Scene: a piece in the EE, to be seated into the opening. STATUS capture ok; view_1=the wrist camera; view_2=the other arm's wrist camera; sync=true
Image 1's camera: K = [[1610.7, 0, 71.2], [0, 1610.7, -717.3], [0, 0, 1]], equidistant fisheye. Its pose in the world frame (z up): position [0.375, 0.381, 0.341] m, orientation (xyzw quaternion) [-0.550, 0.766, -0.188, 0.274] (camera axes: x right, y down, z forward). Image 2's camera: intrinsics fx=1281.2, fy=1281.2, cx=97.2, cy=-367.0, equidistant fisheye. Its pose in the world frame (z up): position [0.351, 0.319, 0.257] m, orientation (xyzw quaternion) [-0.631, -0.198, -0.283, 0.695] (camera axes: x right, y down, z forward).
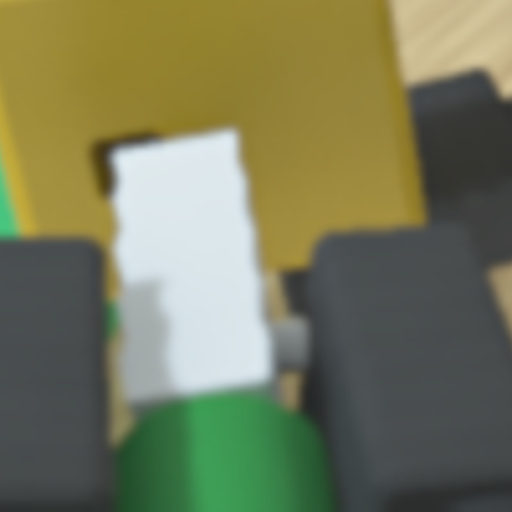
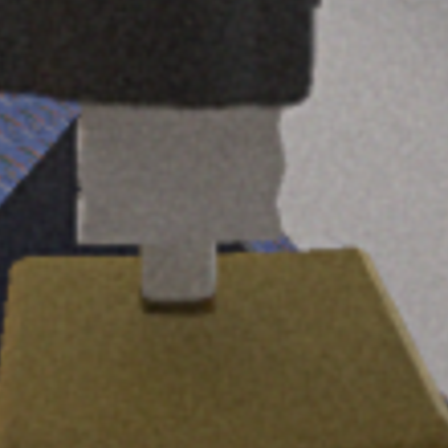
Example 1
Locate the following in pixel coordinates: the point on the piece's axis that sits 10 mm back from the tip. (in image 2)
(178, 142)

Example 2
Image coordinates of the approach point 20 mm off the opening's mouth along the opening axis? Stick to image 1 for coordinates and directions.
(141, 361)

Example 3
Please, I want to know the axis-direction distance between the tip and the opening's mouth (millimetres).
3

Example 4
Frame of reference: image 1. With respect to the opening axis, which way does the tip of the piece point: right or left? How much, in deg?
0 deg

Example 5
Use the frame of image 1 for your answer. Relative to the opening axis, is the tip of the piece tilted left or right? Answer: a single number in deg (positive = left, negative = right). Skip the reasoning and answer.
0

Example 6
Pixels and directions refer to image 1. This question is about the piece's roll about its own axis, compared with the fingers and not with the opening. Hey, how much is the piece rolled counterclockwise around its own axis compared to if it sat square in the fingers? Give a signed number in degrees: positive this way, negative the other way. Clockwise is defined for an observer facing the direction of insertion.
12

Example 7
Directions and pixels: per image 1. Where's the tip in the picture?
(188, 184)

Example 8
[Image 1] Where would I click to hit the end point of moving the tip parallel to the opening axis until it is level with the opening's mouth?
(185, 161)

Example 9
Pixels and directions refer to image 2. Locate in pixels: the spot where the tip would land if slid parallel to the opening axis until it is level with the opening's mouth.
(176, 321)

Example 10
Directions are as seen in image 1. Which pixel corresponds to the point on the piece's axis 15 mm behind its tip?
(203, 330)

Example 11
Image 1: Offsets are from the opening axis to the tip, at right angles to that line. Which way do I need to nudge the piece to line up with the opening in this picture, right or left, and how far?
Left, 3 mm

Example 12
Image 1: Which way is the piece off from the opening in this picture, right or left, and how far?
Right, 3 mm

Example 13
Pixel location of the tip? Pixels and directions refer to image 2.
(176, 284)

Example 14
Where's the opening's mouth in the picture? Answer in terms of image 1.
(131, 167)

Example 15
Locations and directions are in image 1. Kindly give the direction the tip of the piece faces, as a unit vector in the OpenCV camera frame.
[0.01, -0.03, 1.00]

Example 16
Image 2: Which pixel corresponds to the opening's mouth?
(177, 298)

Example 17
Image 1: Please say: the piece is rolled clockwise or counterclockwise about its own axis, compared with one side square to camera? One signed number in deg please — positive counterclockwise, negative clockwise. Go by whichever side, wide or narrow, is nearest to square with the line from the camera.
5

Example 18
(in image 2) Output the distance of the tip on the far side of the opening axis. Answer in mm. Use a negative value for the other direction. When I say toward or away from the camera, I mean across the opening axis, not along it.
-3

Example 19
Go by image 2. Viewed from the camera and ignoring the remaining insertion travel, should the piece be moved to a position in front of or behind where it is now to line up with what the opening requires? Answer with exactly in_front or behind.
behind
